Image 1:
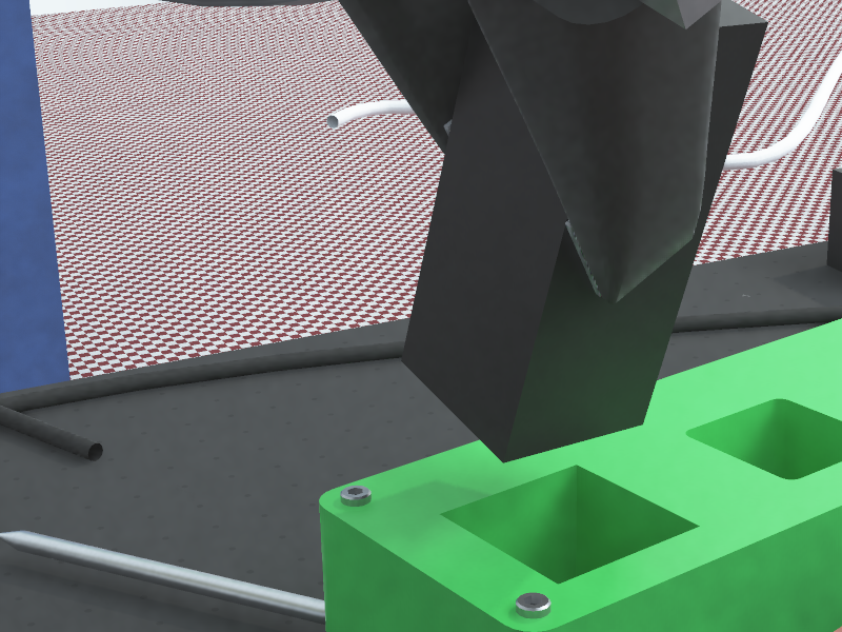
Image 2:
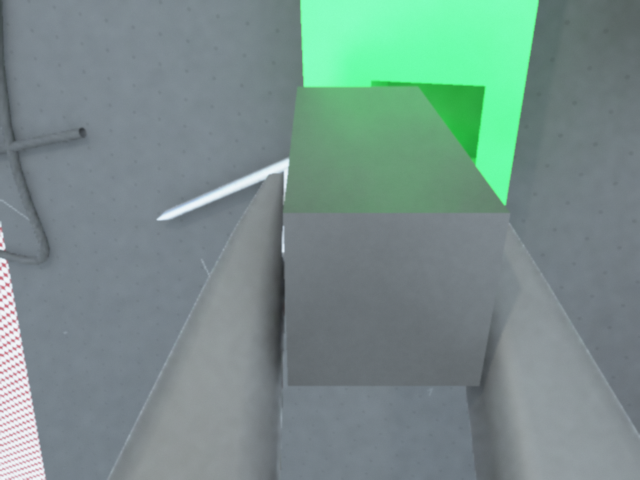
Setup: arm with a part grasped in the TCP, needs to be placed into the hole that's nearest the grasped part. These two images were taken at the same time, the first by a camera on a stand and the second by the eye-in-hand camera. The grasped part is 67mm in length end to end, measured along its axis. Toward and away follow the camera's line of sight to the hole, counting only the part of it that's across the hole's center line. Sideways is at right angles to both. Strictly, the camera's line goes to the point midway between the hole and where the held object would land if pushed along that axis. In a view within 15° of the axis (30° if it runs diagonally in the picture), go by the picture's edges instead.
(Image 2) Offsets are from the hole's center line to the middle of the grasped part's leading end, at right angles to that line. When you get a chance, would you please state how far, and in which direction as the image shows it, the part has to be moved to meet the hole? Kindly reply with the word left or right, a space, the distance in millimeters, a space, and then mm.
right 14 mm
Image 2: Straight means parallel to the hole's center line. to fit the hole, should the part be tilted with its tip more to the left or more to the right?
right
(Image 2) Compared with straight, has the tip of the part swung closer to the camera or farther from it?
farther
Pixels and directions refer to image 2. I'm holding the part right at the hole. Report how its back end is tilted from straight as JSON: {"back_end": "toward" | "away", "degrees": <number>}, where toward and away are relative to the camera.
{"back_end": "toward", "degrees": 9}
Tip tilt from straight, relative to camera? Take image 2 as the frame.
9° away from the camera.
